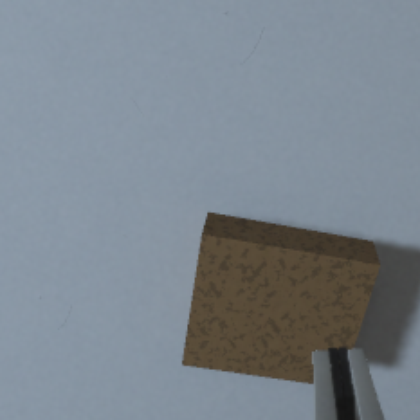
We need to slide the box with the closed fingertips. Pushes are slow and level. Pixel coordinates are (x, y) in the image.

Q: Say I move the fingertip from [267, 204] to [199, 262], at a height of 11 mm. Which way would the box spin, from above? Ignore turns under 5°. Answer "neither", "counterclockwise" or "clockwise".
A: counterclockwise
